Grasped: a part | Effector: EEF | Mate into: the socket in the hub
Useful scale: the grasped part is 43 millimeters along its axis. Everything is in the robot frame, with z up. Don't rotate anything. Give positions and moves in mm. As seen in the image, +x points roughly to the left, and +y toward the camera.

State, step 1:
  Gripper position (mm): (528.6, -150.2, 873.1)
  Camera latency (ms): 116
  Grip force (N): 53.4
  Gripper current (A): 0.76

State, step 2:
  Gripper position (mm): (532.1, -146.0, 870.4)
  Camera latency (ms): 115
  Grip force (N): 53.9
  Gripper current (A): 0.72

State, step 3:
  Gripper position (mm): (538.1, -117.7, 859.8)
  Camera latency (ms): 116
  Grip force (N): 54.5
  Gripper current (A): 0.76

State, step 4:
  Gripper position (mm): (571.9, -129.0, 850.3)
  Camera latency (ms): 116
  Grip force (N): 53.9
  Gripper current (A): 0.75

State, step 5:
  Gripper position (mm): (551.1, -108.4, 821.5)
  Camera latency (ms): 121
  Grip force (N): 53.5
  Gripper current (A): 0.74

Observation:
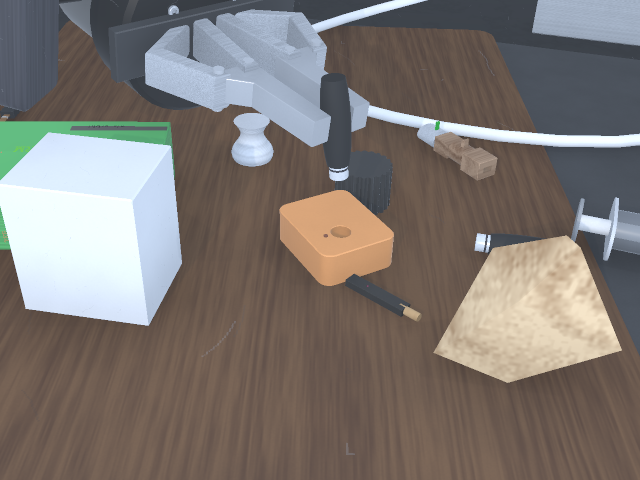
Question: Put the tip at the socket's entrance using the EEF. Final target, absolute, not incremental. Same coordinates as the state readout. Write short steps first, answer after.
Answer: Now at (551.1, -108.4, 821.5)
Move by (-1.9, 0.5, -27.2)
x: 551.1 - 1.9 = 549.2
y: -108.4 + 0.5 = -107.9
z: 821.5 - 27.2 = 794.3
=> (549.2, -107.9, 794.3)
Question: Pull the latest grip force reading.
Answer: 53.5 N
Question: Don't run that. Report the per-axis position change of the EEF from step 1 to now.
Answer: (22.5, 41.8, -51.6)
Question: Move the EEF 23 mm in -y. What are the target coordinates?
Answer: (551.1, -131.4, 821.5)
